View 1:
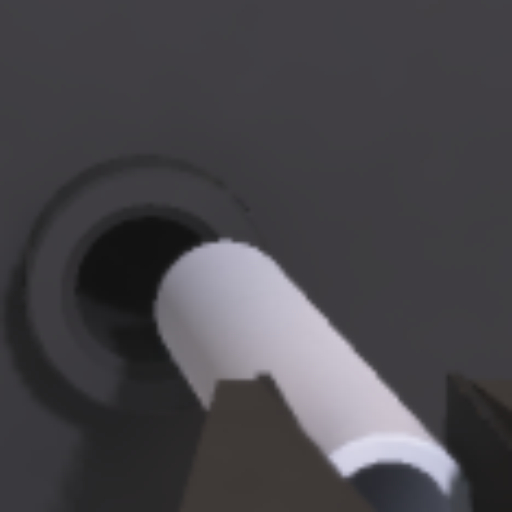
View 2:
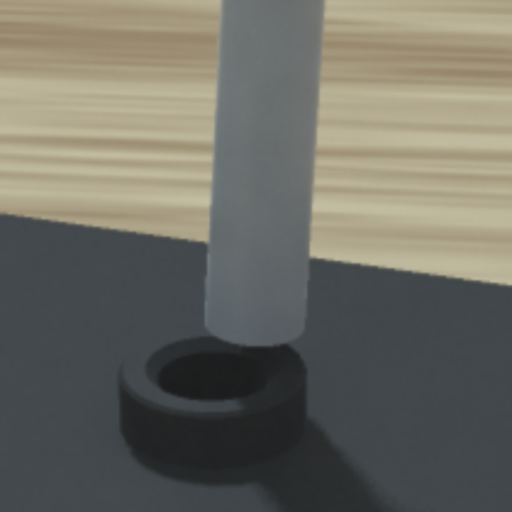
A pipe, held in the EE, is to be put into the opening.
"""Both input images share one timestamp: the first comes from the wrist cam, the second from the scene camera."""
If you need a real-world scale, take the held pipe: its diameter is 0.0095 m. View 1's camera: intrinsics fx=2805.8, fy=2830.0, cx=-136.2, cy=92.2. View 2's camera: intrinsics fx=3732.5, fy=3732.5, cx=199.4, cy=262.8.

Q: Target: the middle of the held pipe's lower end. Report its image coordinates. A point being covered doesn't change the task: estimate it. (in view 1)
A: (223, 308)
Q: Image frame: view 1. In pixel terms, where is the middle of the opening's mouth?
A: (150, 293)
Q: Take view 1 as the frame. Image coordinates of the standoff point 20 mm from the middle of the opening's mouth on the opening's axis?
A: (175, 358)
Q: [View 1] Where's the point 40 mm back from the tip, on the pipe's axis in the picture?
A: (347, 471)
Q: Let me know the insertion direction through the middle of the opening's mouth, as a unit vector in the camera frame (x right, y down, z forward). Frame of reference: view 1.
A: [0.02, -0.13, 0.99]
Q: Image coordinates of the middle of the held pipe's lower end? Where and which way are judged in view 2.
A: (254, 323)
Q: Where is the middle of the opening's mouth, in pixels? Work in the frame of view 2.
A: (212, 368)
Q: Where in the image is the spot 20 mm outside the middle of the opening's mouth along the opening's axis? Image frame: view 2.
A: (209, 175)
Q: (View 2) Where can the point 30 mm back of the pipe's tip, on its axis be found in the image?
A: (271, 26)
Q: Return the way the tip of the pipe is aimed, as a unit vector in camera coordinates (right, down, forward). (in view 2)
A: [-0.05, 0.90, 0.43]
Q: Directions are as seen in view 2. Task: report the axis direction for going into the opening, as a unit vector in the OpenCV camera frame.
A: [0.01, 0.89, 0.45]
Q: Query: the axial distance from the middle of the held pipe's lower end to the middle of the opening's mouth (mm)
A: 3.2 mm
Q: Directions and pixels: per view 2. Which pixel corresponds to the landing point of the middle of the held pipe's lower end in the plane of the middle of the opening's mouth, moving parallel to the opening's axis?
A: (254, 353)
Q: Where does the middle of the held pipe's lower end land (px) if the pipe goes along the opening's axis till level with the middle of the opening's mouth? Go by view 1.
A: (218, 299)
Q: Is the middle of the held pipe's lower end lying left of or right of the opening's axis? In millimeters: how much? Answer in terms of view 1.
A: Right, 4.8 mm
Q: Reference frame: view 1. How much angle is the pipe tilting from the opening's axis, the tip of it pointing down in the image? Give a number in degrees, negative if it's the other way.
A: -0.8
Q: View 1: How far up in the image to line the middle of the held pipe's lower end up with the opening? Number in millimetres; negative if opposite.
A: 0.4
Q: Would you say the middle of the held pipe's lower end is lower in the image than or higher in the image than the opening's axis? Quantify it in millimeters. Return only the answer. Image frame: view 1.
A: Lower, 0.4 mm
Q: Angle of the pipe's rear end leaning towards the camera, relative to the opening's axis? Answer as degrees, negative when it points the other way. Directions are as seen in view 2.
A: -1.7
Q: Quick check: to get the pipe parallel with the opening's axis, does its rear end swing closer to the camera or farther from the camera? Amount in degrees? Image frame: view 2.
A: Closer, 1.7°
